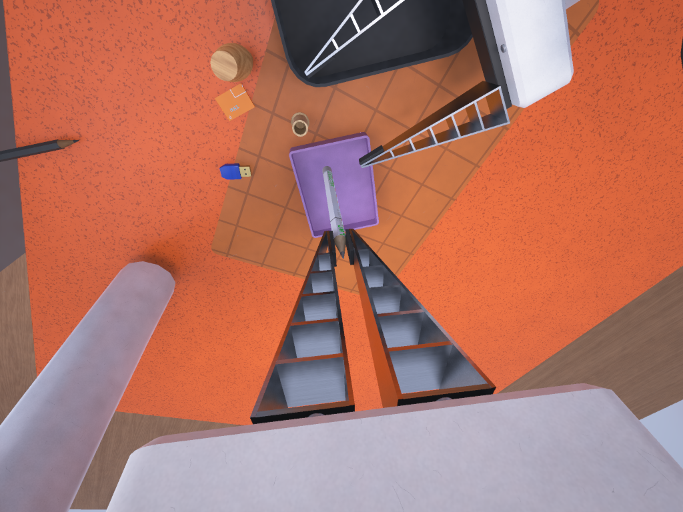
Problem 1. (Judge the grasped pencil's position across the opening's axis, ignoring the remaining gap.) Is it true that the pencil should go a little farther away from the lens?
No

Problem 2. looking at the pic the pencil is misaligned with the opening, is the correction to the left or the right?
to the left
